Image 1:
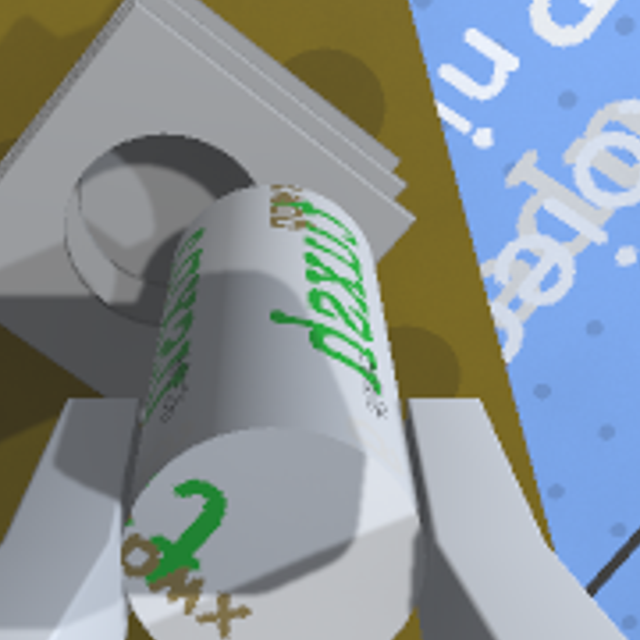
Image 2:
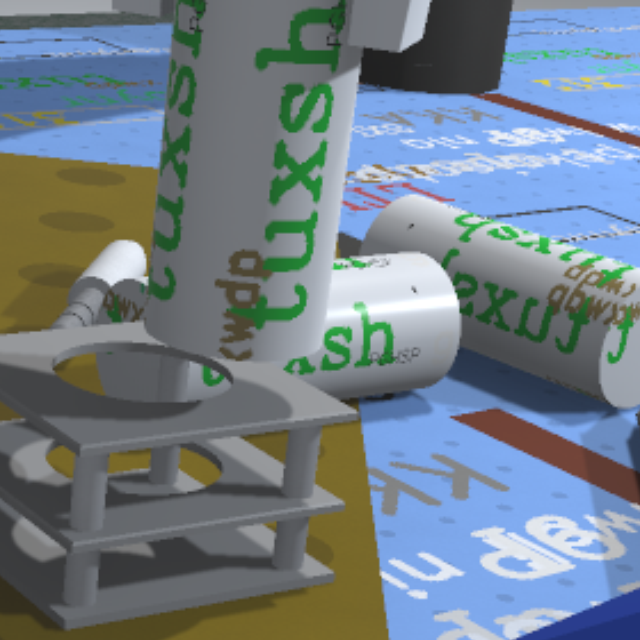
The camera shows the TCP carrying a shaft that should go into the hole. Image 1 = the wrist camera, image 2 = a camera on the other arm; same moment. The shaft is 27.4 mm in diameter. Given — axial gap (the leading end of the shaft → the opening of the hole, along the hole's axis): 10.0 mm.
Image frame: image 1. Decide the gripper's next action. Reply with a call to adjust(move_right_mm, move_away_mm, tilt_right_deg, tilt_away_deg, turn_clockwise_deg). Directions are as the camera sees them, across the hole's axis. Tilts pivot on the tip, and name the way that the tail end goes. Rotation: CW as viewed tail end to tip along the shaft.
adjust(-15.1, -1.6, 0, 0, 0)
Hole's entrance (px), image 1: (167, 233)
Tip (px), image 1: (273, 281)
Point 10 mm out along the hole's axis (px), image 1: (162, 259)
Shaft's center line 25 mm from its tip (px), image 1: (273, 361)
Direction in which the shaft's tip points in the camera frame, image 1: [0.00, -0.37, 0.93]
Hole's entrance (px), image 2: (142, 371)
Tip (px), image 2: (232, 332)
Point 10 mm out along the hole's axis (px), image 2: (148, 310)
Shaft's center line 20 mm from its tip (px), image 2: (248, 202)
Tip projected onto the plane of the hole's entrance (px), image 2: (225, 394)
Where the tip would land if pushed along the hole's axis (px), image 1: (273, 254)
